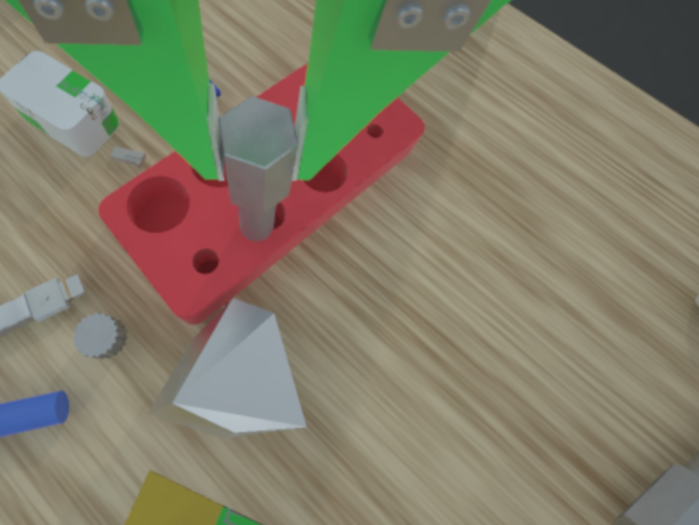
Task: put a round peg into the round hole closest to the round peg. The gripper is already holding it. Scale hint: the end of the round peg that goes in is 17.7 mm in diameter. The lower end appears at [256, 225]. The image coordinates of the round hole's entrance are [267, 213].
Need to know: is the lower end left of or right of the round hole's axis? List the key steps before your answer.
Lower end at [256, 225], round hole at [267, 213]
Gap along the axis ≈ 1.8 mm
Pushed straight in, it lands at [256, 226]
Its miss has a component of 10.6 px left
Scale that way ≈ 1.86 px/mm
Offset = 10.6 / 1.86 = 5.7 mm
=> Left
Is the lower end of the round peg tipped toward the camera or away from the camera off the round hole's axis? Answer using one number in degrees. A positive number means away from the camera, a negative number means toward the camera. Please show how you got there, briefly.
Lower end at [256, 225]
50 mm back along its center line: [257, 183]
If it were straight, that would be at [256, 181]
The difference has a component of 1.8 px toward the camera
At about 2.18 px/mm, that's 1.8 / 2.18 = 0.8 mm
Its back end leans asin(0.8 / 50) = 1° that way, so its lower end points away from the camera
=> 1
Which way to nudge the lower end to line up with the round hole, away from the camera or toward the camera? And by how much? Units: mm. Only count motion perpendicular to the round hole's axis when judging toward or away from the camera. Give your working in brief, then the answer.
Lower end at [256, 225], round hole at [267, 213]
Gap along the axis ≈ 1.8 mm
Pushed straight in, it lands at [256, 226]
Its miss has a component of 13.4 px toward the camera
Scale that way ≈ 1.73 px/mm
Offset = 13.4 / 1.73 = 7.7 mm
=> Away, 7.7 mm
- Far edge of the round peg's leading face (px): [257, 209]
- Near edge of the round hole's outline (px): [267, 230]
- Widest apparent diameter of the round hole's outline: 36 px
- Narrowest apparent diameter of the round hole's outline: 33 px
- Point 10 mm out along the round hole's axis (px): [268, 206]
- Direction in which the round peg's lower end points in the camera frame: [-0.06, 0.32, 0.95]
